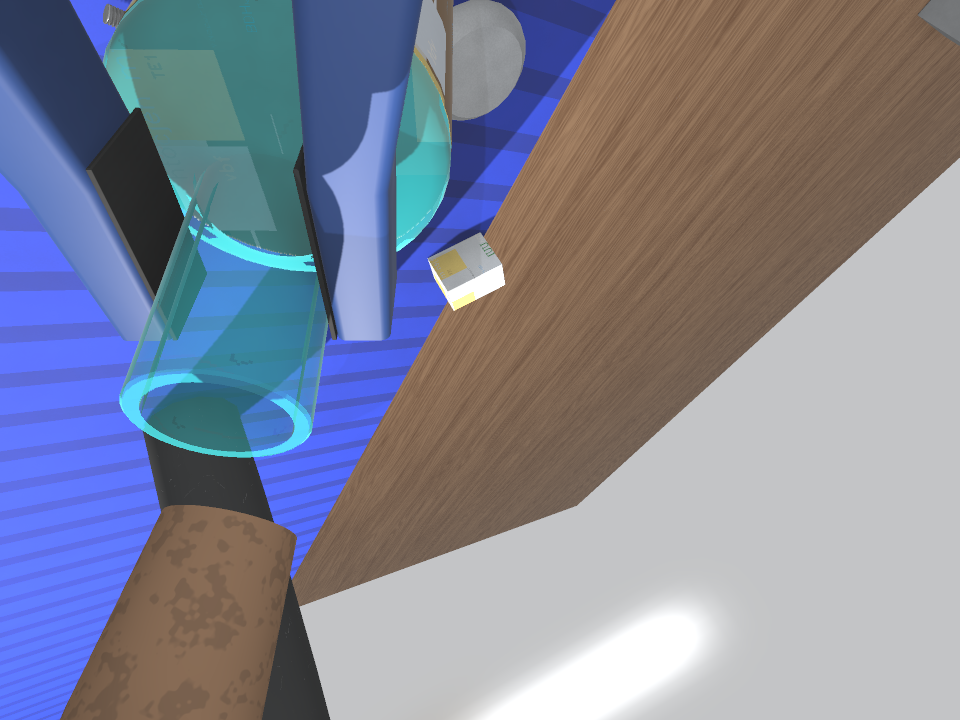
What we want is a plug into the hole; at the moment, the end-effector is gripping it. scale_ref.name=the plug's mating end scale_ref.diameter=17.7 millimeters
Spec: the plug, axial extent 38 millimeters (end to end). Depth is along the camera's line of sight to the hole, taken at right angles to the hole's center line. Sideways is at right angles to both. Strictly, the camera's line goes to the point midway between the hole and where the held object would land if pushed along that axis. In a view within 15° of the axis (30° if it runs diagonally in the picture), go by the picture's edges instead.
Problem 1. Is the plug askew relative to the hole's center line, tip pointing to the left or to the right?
Right
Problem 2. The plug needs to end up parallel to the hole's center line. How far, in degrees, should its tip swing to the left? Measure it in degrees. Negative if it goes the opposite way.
6
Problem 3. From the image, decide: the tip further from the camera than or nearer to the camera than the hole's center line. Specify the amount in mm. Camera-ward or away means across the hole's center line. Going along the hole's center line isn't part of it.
Nearer, 3.0 mm
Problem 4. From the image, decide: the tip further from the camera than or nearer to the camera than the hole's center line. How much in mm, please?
Nearer, 3.0 mm
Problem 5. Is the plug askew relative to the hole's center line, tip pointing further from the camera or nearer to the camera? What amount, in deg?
Nearer, 6 degrees
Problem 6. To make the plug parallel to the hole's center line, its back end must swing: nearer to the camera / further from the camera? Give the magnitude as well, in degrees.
Nearer, 6 degrees
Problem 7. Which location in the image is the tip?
(231, 526)
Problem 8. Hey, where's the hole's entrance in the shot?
(219, 420)
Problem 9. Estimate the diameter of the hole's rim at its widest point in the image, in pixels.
157 px
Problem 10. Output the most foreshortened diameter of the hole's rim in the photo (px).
65 px
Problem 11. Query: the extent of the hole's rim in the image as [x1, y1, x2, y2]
[138, 382, 294, 451]
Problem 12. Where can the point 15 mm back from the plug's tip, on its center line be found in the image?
(182, 673)
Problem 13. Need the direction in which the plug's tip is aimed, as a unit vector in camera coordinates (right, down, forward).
[0.12, -0.85, 0.51]
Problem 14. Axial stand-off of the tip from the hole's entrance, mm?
14.3 mm
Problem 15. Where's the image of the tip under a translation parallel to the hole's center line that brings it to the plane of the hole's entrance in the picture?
(255, 415)
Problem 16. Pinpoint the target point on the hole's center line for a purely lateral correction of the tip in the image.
(191, 530)
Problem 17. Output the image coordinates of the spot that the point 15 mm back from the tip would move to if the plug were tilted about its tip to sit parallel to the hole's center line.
(199, 674)
